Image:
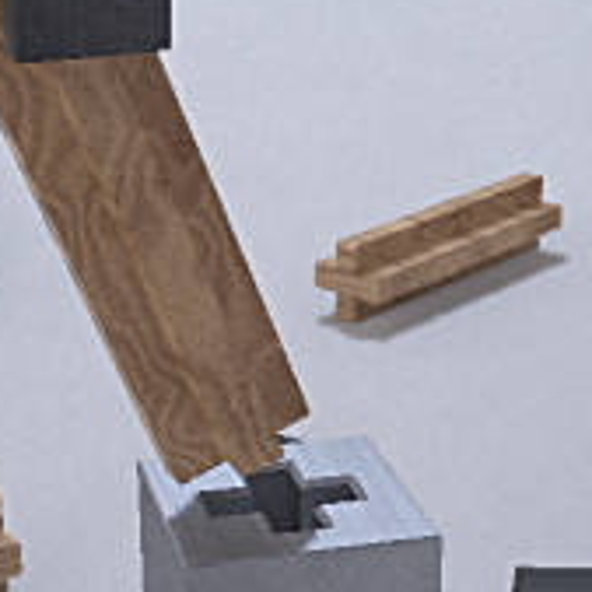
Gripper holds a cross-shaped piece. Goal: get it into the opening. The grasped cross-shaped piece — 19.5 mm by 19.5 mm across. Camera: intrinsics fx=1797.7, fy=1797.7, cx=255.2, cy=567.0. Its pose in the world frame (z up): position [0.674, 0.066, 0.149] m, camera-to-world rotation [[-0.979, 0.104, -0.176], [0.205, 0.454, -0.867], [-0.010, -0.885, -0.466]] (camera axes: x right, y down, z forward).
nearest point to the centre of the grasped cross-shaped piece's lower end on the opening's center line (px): [282, 438]
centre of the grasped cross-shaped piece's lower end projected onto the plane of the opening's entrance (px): [239, 501]

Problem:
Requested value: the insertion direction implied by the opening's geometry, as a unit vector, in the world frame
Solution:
[0.00, 0.00, -1.00]

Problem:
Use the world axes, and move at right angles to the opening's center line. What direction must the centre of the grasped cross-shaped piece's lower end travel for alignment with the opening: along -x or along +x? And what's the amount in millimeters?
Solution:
-x, 5.9 mm

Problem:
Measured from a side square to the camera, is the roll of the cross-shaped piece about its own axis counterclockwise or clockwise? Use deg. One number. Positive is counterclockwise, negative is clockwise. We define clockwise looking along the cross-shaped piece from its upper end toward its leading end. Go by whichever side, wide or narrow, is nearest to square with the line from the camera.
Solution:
10
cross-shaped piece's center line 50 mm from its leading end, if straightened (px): [232, 49]
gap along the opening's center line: 8.2 mm

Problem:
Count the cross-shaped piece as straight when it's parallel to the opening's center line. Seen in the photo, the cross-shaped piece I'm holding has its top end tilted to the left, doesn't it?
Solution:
Yes

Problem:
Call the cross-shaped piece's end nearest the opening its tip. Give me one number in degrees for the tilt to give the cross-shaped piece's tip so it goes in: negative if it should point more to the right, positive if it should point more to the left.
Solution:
+21°
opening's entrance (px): [283, 495]
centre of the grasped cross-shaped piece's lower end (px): [238, 444]

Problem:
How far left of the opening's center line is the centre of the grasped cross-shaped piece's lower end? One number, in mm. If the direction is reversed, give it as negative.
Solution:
5.7
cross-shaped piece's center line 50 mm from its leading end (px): [77, 88]

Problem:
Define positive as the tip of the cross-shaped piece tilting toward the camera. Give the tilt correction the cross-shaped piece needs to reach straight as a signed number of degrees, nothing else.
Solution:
5

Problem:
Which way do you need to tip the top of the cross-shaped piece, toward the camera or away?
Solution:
away

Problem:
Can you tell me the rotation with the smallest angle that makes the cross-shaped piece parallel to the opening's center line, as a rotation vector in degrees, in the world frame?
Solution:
[0, -21, 0]

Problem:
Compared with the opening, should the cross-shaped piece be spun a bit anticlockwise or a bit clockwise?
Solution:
clockwise
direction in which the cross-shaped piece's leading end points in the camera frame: [0.37, 0.78, 0.50]
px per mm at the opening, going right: 7.6
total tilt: 21°
